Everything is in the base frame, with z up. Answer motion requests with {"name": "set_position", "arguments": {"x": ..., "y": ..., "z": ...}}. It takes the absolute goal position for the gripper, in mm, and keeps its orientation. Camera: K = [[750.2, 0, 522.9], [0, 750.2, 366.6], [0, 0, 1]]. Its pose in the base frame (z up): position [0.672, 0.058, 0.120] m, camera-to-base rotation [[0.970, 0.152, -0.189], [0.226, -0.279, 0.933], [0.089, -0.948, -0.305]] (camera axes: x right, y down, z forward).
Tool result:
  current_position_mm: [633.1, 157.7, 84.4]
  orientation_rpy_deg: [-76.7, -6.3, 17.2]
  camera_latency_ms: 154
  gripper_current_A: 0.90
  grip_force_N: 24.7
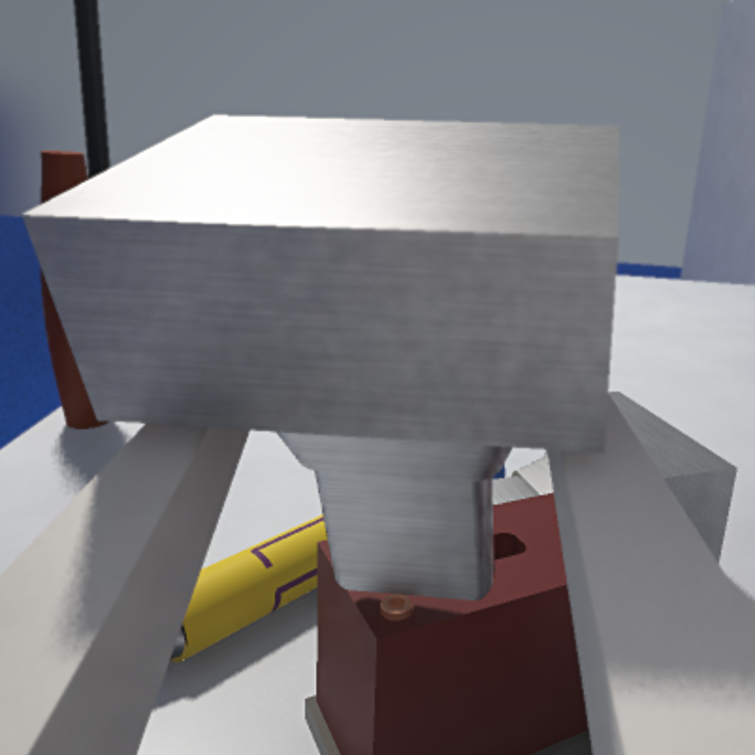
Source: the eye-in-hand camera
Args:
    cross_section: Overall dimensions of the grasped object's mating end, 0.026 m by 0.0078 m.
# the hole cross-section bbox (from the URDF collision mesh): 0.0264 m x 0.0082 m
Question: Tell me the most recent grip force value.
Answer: 24.7 N
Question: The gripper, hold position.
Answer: {"name": "set_position", "arguments": {"x": 633.1, "y": 157.7, "z": 84.4}}
